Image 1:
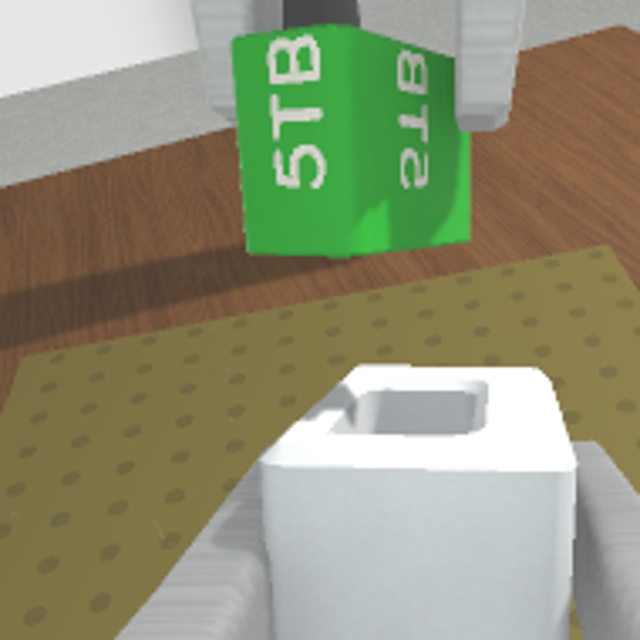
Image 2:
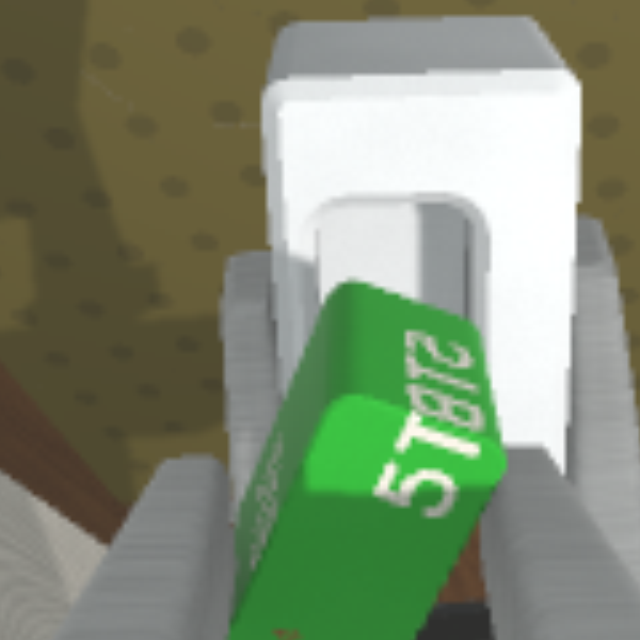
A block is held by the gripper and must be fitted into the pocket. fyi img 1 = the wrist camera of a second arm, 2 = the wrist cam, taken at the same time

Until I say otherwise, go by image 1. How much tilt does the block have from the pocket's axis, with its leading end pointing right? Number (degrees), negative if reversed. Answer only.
0.8
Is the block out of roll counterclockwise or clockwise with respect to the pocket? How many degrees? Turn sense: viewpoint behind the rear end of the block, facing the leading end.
Clockwise, 23.4°
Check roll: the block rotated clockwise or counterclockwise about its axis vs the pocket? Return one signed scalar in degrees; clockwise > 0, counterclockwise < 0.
23.4
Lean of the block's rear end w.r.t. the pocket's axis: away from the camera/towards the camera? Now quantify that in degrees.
Towards, 2.5°
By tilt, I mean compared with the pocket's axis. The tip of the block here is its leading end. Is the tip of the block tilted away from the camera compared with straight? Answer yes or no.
yes
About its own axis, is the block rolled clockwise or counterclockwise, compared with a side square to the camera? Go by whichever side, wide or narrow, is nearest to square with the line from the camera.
Clockwise
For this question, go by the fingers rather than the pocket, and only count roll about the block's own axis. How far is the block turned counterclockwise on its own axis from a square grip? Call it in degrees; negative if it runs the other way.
-23.4
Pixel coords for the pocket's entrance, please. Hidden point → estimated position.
(408, 401)
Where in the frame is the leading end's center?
(368, 247)
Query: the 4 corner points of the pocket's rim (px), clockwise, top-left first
(364, 378), (478, 380), (469, 432), (315, 429)
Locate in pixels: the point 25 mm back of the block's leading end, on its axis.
(361, 60)
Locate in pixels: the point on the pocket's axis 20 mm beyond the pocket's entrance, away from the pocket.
(407, 267)
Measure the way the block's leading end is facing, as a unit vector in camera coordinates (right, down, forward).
[0.01, 0.96, 0.29]
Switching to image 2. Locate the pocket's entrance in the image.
(396, 348)
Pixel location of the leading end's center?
(354, 430)
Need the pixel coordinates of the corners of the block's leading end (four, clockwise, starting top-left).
(338, 275), (485, 327), (368, 566), (234, 525)
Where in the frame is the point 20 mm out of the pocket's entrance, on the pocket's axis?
(403, 418)
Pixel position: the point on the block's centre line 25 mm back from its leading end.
(355, 561)
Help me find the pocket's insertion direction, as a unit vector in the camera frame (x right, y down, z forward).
[-0.02, -0.47, 0.88]
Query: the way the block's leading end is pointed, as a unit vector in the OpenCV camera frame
[-0.02, -0.51, 0.86]
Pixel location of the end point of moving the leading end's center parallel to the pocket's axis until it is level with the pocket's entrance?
(353, 348)
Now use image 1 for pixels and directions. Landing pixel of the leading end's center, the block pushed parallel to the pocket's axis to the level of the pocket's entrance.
(371, 400)
